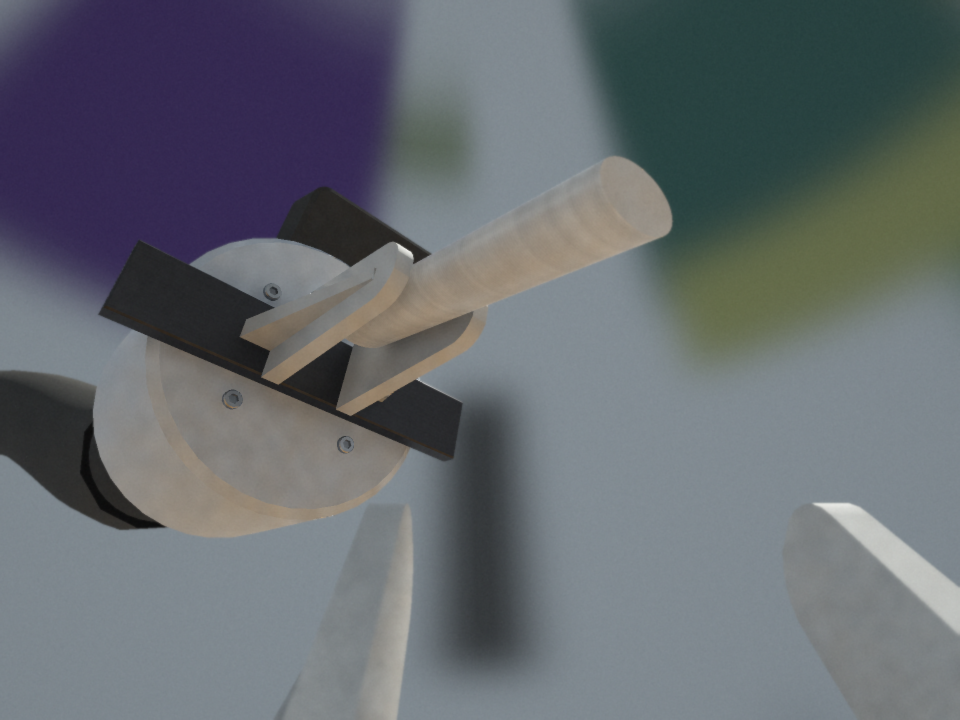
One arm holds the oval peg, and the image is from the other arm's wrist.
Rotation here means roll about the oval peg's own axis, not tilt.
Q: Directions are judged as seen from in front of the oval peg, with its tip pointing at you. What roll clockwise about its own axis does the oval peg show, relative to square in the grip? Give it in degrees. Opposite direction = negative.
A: -8
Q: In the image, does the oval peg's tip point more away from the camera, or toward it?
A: Toward
